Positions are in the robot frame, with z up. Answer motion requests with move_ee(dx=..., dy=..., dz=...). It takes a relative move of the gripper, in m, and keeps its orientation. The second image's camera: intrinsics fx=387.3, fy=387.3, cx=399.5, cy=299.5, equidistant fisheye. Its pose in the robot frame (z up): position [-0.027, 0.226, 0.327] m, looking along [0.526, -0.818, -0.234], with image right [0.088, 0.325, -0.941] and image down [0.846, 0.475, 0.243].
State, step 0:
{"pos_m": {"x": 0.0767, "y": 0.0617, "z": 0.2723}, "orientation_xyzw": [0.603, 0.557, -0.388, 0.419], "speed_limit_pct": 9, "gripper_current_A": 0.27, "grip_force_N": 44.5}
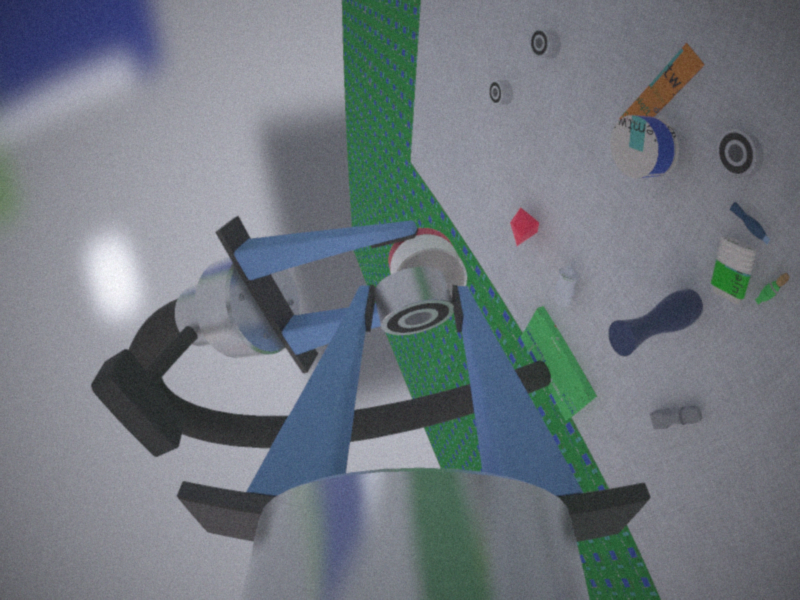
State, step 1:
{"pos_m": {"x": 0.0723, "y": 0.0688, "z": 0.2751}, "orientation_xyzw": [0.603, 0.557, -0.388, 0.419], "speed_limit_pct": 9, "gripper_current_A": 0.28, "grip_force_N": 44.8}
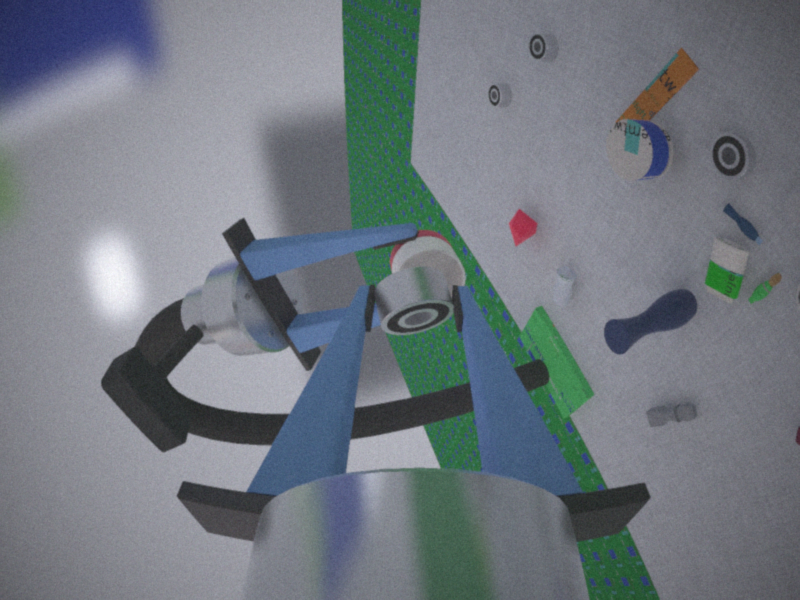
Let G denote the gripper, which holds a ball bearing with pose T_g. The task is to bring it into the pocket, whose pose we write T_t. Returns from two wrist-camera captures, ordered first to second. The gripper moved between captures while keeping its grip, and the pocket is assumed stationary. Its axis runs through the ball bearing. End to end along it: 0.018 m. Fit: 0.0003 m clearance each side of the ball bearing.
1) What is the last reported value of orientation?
[0.603, 0.557, -0.388, 0.419]
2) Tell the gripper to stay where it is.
move_ee(dx=0.0000, dy=0.0000, dz=0.0000)
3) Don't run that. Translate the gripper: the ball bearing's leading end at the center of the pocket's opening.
move_ee(dx=0.0089, dy=-0.0141, dz=-0.0172)
